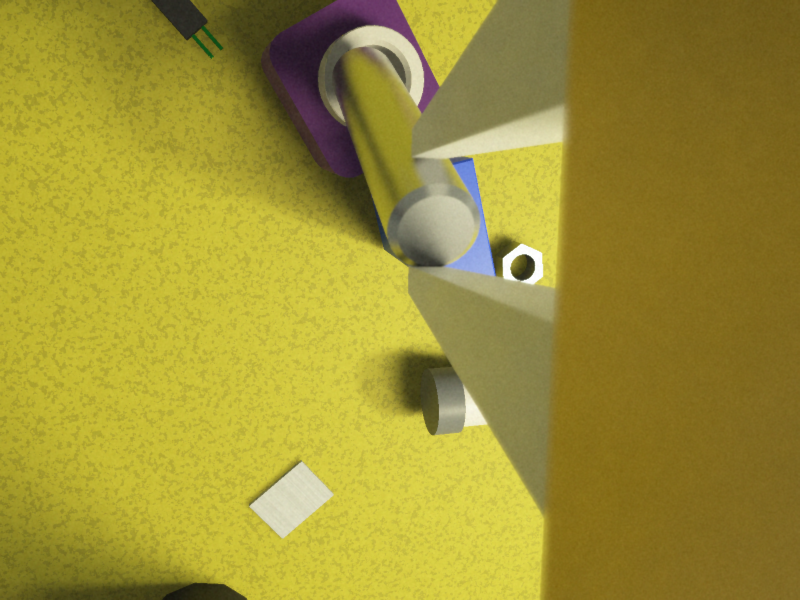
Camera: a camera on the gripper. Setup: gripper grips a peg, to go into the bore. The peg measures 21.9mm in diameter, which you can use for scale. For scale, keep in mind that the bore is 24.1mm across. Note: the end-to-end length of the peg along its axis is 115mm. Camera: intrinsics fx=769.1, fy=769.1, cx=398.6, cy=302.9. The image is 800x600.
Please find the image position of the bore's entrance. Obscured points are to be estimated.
[374, 79]
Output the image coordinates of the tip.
[362, 77]
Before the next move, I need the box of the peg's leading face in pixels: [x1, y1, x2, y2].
[337, 51, 387, 102]
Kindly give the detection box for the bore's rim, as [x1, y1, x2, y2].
[341, 44, 406, 113]
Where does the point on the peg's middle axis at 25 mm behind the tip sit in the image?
[373, 100]
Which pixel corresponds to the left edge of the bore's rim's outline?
[341, 79]
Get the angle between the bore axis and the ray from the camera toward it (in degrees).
12°
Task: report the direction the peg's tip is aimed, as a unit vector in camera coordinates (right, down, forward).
[-0.18, -0.55, 0.82]
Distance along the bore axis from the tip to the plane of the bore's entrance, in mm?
Can't tell exactly from nearly end-on: roughly 0 to 15 mm. A side view would settle it.
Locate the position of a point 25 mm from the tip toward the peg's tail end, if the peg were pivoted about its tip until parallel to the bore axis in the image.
[378, 73]
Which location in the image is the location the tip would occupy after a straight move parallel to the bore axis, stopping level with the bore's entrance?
[359, 78]
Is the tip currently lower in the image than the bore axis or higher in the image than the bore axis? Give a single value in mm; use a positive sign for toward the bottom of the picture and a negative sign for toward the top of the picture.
-0.4
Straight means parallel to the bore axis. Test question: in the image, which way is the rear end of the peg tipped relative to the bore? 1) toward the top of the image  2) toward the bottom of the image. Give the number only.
2
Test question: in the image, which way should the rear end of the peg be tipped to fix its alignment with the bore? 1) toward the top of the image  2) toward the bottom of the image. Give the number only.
1
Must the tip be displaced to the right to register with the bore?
yes
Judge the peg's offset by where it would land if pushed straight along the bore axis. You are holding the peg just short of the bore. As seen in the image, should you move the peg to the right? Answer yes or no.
Yes
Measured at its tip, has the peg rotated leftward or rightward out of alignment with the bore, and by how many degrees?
Rightward, 2°
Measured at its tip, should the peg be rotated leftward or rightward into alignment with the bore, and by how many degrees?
Leftward, 2°
